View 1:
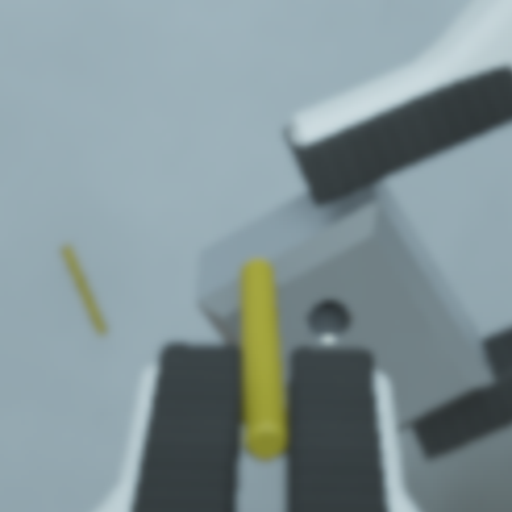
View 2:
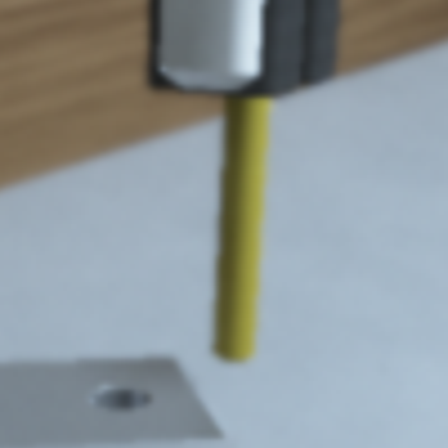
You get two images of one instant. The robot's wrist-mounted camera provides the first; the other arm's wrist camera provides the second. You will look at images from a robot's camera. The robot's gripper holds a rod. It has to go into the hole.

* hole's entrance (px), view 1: (329, 320)
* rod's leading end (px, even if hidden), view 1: (257, 271)
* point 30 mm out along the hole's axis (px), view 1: (345, 476)
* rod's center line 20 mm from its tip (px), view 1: (261, 363)
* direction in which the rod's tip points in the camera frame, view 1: [-0.07, -0.38, 0.92]
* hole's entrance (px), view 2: (119, 398)
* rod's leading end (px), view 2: (232, 357)
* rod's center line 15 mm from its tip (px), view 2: (241, 199)
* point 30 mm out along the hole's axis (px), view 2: (129, 58)
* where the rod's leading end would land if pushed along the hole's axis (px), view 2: (231, 381)
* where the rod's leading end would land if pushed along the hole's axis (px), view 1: (257, 262)
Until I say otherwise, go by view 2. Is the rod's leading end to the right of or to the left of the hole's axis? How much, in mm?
10 mm right
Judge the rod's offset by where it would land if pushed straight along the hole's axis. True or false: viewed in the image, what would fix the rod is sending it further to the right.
False
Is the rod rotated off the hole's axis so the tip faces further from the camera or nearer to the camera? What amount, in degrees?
2 deg further
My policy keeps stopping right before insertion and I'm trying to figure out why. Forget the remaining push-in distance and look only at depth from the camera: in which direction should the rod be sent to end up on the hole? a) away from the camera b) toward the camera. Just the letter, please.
b
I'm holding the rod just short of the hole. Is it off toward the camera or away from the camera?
It's off away from the camera.
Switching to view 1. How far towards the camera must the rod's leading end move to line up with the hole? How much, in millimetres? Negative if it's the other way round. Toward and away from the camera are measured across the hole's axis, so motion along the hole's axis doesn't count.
-8
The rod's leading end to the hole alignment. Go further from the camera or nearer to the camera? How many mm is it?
8 mm further
